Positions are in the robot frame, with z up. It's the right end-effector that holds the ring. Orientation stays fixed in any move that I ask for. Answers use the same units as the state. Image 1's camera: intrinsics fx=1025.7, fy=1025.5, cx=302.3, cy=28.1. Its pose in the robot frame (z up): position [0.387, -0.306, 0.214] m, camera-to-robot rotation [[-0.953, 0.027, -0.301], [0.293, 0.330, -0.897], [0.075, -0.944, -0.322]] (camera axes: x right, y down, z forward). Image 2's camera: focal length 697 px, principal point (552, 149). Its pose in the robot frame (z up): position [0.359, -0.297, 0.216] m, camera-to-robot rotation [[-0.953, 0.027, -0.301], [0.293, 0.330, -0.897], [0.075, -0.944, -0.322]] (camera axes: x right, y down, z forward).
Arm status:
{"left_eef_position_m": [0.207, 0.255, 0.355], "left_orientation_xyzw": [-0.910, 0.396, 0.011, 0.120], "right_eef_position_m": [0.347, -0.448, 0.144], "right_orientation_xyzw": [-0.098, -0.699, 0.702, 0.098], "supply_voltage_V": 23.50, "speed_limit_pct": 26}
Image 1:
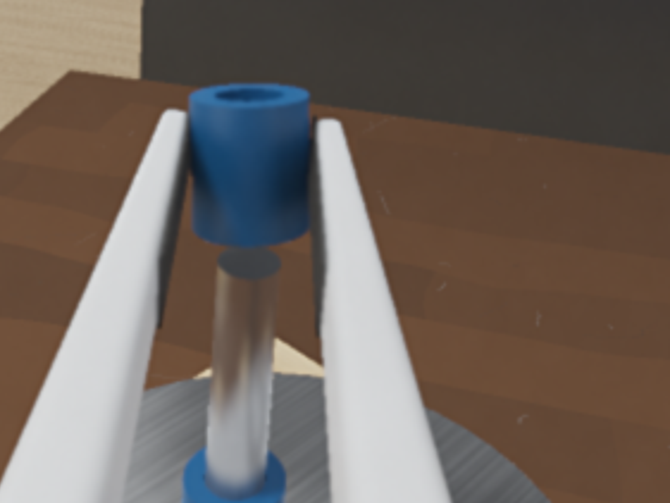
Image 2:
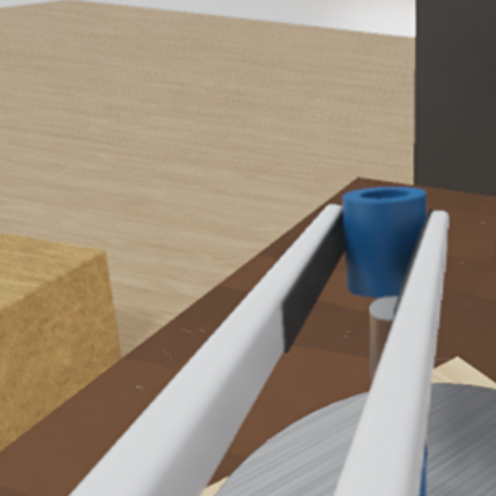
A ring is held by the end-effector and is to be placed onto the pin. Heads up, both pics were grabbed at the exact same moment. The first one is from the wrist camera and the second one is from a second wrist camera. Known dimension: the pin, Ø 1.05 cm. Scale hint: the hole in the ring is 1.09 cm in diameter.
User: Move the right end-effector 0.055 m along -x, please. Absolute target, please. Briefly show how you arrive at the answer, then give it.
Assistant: Now at [0.347, -0.448, 0.144]
Move by [-0.055, 0.000, 0.000]
x: 0.347 - 0.055 = 0.292
y: -0.448 + 0.000 = -0.448
z: 0.144 + 0.000 = 0.144
Final answer: [0.292, -0.448, 0.144]
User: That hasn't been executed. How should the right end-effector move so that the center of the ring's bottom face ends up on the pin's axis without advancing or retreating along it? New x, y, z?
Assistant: [0.346, -0.452, 0.144]
